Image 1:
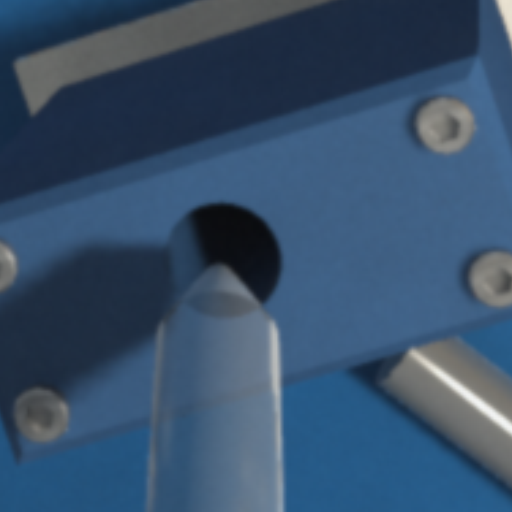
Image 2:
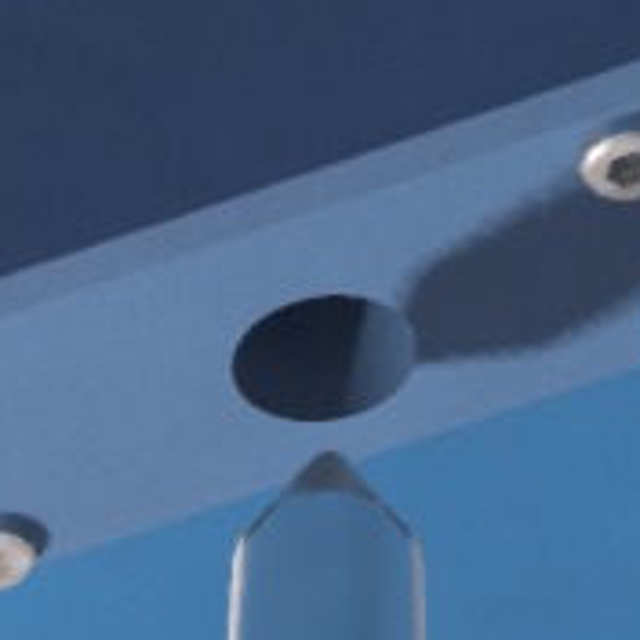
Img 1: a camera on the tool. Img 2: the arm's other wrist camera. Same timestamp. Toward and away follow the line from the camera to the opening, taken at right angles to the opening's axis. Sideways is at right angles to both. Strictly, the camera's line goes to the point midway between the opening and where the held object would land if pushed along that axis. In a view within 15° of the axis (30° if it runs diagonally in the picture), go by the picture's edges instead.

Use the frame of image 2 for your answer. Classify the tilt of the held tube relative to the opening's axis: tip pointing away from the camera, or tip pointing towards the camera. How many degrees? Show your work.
Tip at (329, 470)
10 mm back along its center line: (328, 565)
If it were straight, that would be at (348, 598)
The difference has a component of 29.2 px towards the camera
At about 9.9 px/mm, that's 29.2 / 9.9 = 2.9 mm
Its rear end leans asin(2.9 / 10) = 17° that way, so its tip points away from the camera
=> 17° away
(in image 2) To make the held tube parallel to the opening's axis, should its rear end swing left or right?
right
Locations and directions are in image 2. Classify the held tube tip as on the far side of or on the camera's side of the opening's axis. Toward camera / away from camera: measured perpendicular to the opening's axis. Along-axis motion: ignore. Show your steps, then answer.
Image 2: tip at (329, 470), opening at (325, 359)
Image 1: tip at (218, 276), opening at (222, 260)
Let g be the gap along the axis, d the offset away from image 2's camera, and s the offset to the right in image 2
s ≈ -0.8 mm
In image 2 it looks 7.1 mm out along the axis: 0.76 g + 0.65 d = 7.1
In image 1 it looks 1.7 mm out along the axis: 0.34 g - 0.84 d + 0.43 s = 1.7
Solving: g = 8.5 mm, d = 1.0 mm
=> far side
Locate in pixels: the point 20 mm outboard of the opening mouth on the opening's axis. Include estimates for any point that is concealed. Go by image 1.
(195, 327)
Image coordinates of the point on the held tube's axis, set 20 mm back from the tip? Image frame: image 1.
(216, 405)
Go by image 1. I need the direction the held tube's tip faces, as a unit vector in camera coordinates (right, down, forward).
[-0.01, -0.34, 0.94]
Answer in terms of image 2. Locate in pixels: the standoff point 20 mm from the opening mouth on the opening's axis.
(362, 607)
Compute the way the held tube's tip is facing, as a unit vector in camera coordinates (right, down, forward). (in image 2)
[-0.01, -0.34, 0.94]
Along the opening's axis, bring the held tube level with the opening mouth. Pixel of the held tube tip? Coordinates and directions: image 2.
(315, 371)
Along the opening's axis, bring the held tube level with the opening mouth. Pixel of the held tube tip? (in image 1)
(229, 250)
